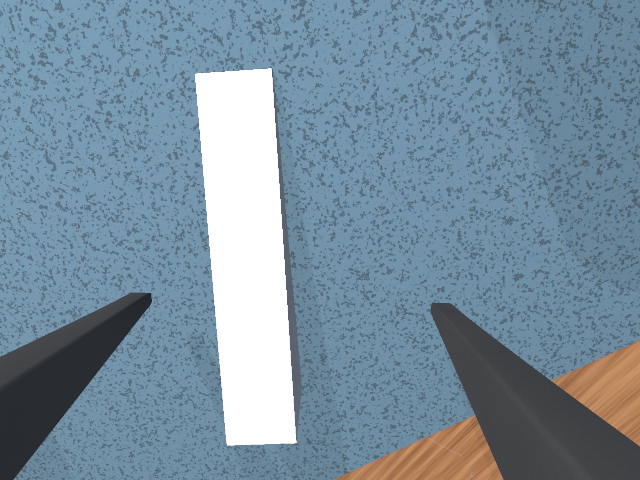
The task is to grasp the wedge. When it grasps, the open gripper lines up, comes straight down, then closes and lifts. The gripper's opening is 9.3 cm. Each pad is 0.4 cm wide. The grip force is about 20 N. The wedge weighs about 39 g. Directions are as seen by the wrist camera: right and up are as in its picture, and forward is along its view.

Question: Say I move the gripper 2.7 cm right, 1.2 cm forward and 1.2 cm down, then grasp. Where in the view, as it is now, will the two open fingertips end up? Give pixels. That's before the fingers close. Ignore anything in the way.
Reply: (240, 326) and (495, 335)

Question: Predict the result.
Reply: A finger hits the wedge on the way in.

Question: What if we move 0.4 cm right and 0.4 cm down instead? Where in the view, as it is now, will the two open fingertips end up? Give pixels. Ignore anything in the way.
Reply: (162, 310) and (442, 320)

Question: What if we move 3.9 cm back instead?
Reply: (69, 325) and (485, 340)

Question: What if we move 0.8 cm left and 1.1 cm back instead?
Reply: (109, 303) and (415, 313)

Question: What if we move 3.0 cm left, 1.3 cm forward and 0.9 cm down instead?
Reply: (85, 316) and (337, 325)

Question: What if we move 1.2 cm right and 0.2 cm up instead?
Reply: (186, 292) and (465, 302)

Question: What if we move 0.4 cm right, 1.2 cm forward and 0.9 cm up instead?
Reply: (177, 268) and (431, 277)
